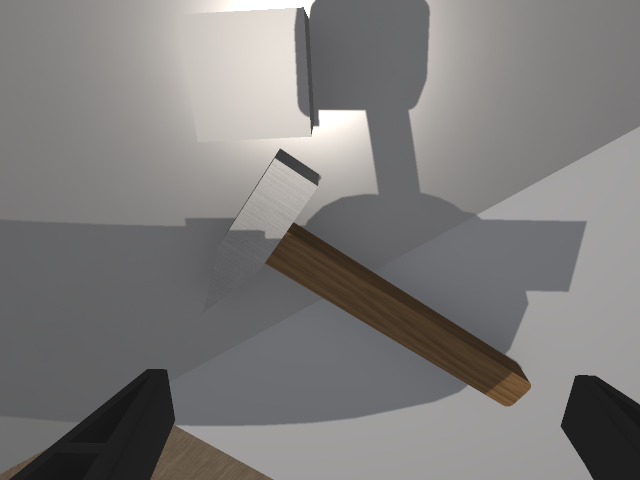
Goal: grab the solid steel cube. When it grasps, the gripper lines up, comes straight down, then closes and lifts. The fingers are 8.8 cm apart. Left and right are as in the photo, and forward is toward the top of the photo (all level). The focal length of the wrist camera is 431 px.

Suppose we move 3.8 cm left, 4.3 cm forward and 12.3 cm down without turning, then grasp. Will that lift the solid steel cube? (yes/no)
yes

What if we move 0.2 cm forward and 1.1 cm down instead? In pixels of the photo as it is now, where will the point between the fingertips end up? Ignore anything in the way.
[364, 360]

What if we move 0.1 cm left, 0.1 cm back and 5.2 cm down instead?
[351, 288]
